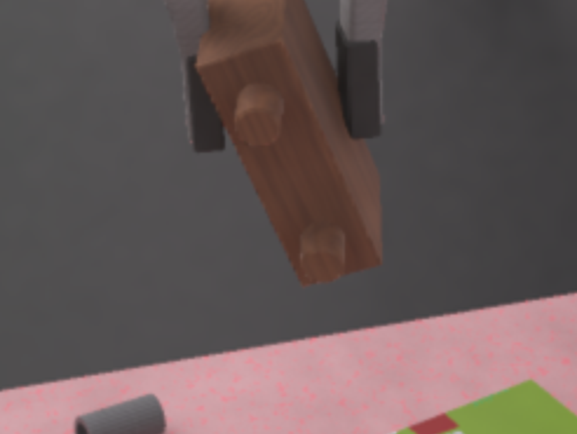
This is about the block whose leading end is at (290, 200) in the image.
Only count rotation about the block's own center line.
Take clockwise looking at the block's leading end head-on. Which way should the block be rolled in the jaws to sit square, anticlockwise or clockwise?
clockwise
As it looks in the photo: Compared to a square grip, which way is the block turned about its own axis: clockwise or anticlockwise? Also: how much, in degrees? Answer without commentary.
19° anticlockwise
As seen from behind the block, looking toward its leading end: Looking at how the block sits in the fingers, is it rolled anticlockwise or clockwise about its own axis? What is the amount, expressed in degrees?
19° clockwise
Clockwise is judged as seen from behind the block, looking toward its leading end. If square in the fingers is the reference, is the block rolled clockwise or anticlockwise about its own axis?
clockwise
